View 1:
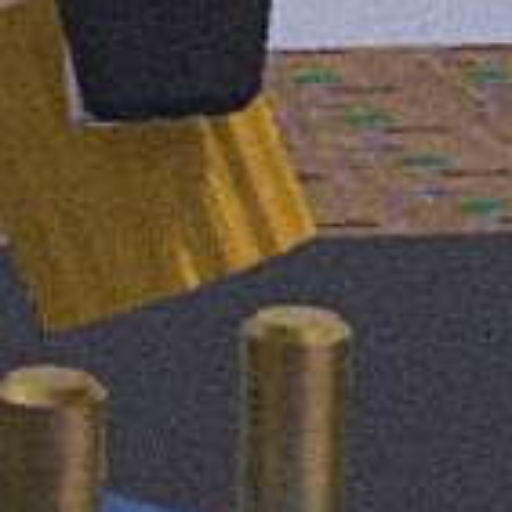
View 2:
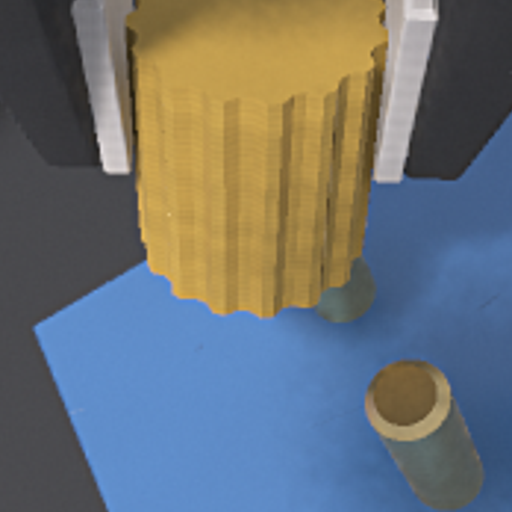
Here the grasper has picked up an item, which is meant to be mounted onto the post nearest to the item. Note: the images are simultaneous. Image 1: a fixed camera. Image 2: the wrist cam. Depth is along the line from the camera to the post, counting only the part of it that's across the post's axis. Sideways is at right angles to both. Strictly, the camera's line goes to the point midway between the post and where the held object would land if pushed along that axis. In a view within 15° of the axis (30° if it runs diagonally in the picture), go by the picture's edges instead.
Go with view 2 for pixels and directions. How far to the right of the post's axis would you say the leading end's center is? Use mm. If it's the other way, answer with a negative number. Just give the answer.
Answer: -5.2
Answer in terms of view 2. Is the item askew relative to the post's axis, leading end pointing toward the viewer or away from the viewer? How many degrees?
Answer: 8° toward
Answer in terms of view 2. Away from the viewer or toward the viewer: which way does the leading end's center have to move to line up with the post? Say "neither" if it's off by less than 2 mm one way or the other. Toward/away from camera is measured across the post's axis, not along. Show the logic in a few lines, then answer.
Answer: View 2: leading end at (252, 235), post at (286, 185)
View 1: leading end at (179, 281), post at (50, 377)
Let g be the gap along the axis, d the offset away from view 2's camera, and s the offset to the right in view 2
s ≈ -5.2 mm
In view 2 it looks -2.4 mm out along the axis: 0.57 g + 0.82 d + 0.03 s = -2.4
In view 1 it looks 7.1 mm out along the axis: 0.96 g - 0.2 d + 0.18 s = 7.1
Solving: g = 6.8 mm, d = -7.5 mm
Answer: Away
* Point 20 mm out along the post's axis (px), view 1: (57, 105)
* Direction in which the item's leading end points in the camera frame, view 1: [0.36, 0.93, -0.04]
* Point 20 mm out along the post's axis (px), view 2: (221, 65)
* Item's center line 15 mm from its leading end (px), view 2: (255, 102)
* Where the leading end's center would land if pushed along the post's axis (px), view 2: (273, 268)
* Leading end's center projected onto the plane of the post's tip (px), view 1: (176, 374)
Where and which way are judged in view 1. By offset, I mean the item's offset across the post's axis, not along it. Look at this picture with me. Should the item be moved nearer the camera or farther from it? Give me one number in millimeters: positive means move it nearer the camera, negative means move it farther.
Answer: +2.2 mm
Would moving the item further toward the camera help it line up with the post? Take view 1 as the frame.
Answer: Yes
